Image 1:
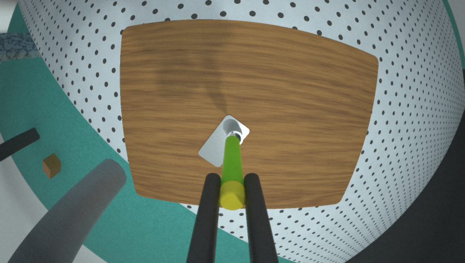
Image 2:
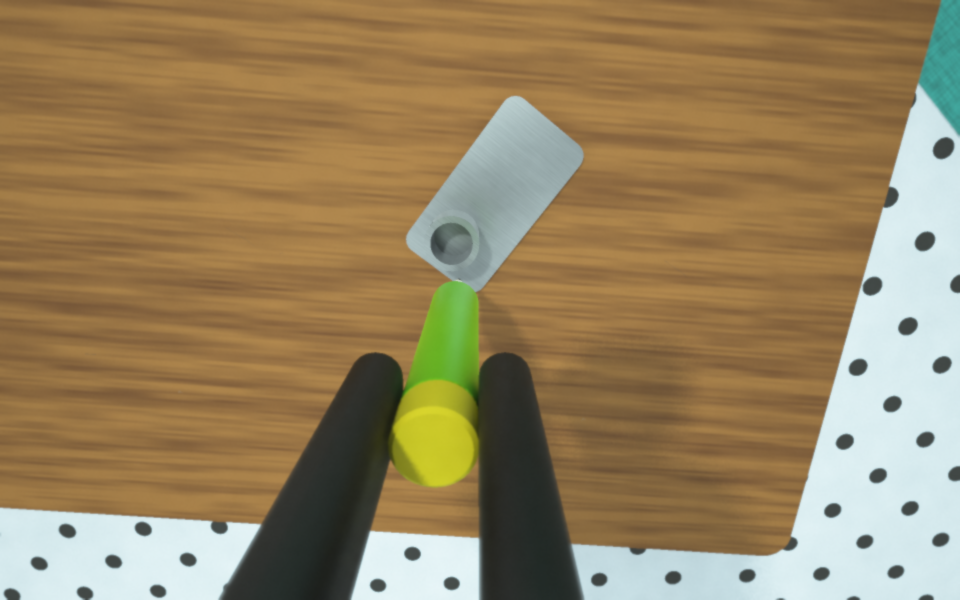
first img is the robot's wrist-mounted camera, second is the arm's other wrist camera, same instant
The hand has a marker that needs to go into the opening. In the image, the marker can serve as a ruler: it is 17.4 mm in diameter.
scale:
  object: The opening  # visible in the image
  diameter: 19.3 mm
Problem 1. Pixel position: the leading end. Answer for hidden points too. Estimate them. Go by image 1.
(232, 131)
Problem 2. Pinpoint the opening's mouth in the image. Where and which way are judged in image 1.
(234, 139)
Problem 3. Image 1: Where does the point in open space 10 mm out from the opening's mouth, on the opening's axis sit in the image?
(234, 141)
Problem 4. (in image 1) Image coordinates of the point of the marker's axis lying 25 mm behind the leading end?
(232, 138)
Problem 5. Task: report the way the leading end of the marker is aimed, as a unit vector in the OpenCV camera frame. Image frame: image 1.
[0.00, -0.32, 0.95]
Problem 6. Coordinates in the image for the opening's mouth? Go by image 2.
(451, 244)
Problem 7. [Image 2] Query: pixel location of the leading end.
(458, 280)
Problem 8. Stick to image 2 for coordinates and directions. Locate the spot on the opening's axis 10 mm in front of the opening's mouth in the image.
(450, 247)
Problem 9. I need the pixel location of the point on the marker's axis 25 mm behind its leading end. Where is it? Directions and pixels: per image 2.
(456, 294)
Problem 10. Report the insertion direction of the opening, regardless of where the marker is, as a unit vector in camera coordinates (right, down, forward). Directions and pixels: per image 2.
[0.00, -0.28, 0.96]
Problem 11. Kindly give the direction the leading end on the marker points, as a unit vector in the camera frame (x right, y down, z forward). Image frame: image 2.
[0.00, -0.28, 0.96]
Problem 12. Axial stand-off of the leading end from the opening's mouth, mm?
Unclear from this far: about 3 to 28 mm. A closer look would settle it.
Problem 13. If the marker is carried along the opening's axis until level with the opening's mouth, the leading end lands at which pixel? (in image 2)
(459, 275)
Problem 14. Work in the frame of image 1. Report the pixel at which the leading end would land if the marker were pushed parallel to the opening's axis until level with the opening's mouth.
(232, 129)
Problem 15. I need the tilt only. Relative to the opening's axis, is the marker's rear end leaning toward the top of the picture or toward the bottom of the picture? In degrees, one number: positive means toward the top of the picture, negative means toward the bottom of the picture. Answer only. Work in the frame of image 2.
0
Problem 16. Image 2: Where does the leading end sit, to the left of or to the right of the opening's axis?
Right
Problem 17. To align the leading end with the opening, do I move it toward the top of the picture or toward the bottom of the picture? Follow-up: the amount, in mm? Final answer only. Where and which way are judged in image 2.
14.6 mm up
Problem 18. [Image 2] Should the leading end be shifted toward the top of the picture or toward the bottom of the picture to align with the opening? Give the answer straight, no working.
Up
